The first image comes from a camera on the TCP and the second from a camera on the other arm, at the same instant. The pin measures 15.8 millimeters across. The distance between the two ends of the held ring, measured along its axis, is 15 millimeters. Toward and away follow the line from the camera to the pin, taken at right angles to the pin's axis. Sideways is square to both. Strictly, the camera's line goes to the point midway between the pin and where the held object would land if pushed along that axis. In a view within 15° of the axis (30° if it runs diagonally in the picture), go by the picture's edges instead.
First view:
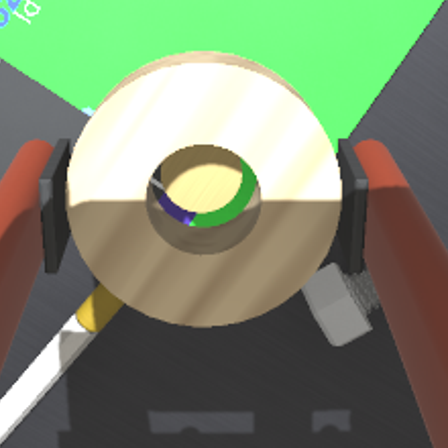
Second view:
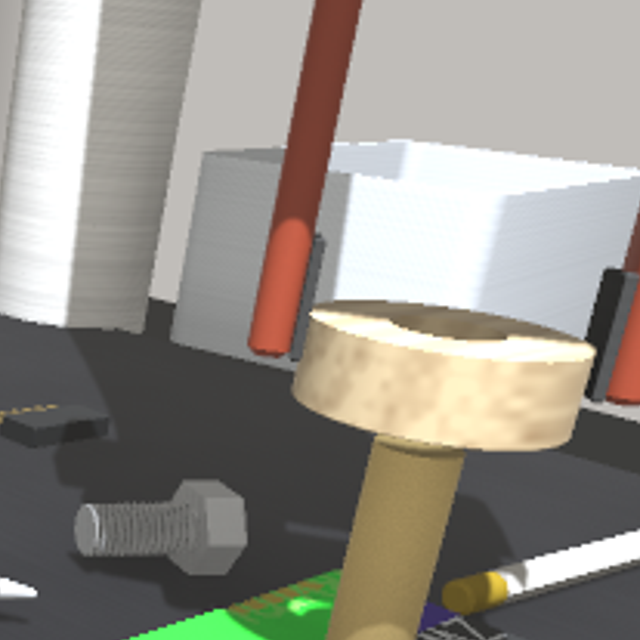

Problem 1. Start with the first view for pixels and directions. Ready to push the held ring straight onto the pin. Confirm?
Yes. It's lined up and straight, so guide it straight on.
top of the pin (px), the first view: [201, 173]
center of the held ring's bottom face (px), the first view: [203, 176]
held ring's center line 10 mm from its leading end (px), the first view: [203, 192]
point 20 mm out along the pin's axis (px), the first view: [201, 204]
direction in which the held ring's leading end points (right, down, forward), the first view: [0.00, -0.23, 0.97]
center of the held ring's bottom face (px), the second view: [426, 411]
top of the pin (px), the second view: [419, 445]
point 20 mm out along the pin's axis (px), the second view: [447, 337]
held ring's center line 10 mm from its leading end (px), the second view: [440, 356]
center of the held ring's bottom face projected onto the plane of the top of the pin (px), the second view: [417, 447]
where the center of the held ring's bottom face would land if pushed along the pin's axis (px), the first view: [203, 167]
